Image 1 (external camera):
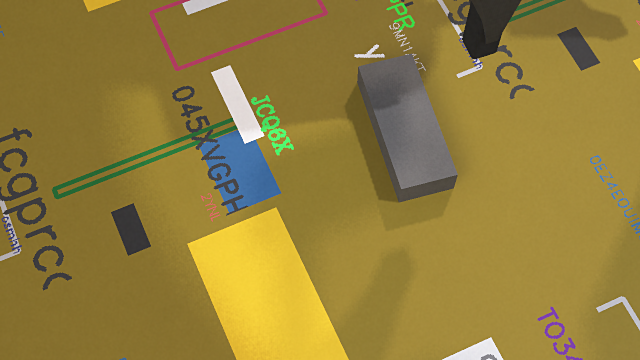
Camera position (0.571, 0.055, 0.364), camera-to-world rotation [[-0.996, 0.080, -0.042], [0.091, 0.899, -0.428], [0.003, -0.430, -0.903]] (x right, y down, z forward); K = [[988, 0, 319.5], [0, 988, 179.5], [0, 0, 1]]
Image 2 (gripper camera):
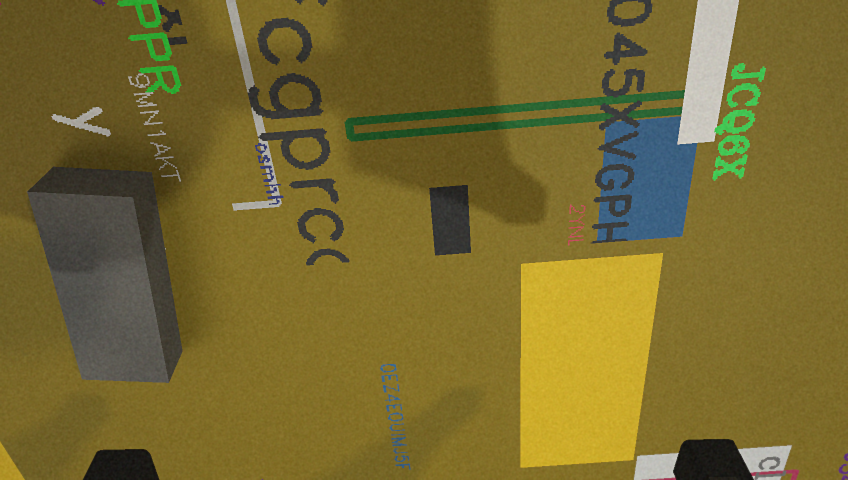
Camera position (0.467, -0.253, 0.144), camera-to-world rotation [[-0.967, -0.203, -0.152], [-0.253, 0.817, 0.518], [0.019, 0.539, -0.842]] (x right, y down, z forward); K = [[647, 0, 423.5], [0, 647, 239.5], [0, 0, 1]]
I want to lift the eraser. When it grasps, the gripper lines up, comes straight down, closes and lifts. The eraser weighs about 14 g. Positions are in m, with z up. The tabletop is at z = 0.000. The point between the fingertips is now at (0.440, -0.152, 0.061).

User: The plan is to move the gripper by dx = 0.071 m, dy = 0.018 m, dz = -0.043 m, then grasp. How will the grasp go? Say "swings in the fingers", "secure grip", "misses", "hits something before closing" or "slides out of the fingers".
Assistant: misses

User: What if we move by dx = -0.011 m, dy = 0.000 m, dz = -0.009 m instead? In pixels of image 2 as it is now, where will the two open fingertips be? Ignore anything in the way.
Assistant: (223, 437) and (708, 429)

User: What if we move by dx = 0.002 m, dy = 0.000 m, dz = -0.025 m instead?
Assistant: (183, 372) and (630, 365)
